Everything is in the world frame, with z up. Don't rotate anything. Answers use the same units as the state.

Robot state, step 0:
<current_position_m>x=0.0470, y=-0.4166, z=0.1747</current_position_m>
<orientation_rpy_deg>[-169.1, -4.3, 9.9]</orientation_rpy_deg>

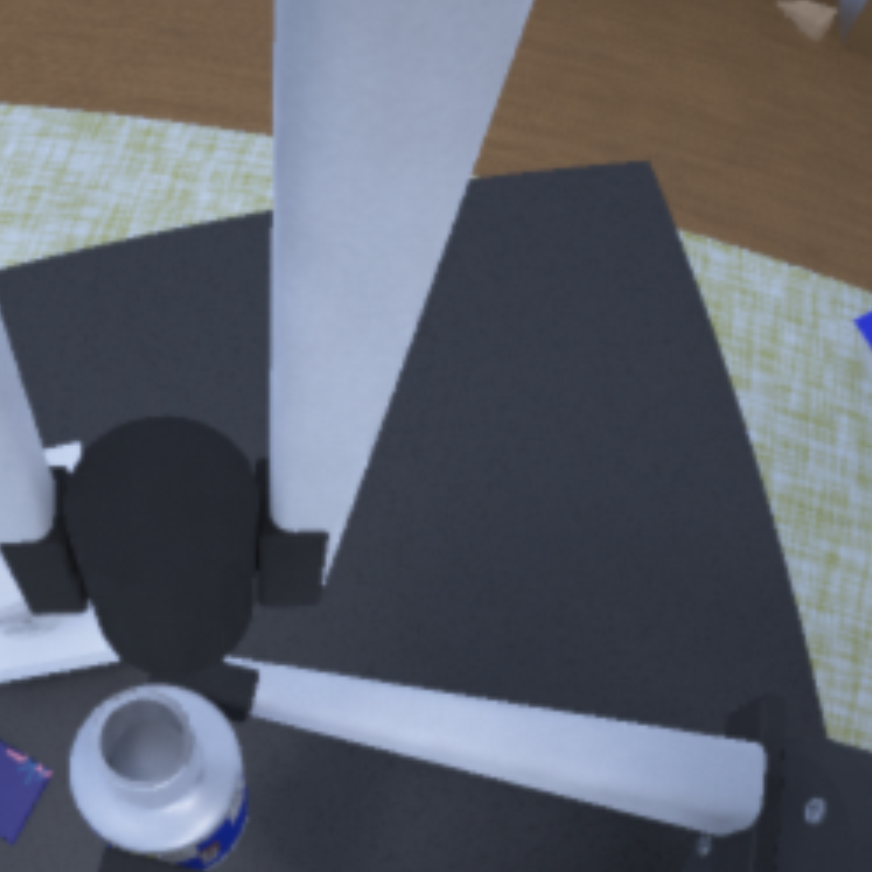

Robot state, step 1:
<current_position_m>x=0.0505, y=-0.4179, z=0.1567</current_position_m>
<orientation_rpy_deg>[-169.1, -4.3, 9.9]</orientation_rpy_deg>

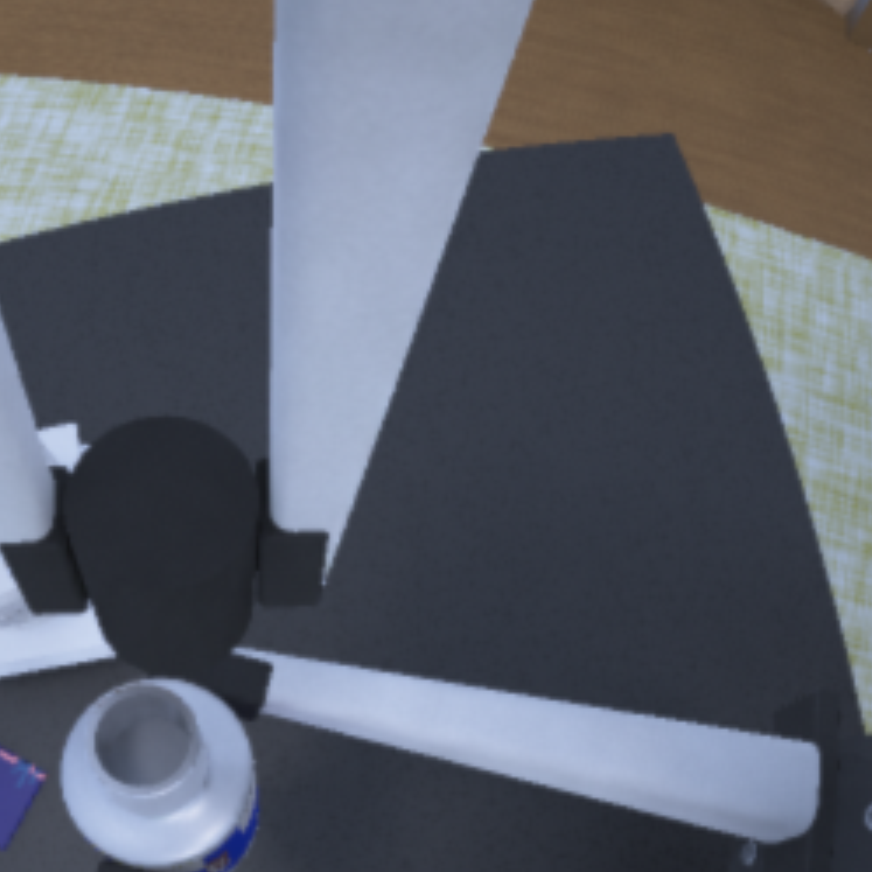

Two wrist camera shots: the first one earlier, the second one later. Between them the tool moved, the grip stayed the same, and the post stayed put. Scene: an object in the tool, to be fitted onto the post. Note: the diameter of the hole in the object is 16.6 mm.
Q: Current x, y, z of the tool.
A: x=0.0505, y=-0.4179, z=0.1567
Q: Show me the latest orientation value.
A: [-169.1, -4.3, 9.9]
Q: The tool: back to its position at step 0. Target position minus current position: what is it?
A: x=-0.0035, y=0.0013, z=0.0180
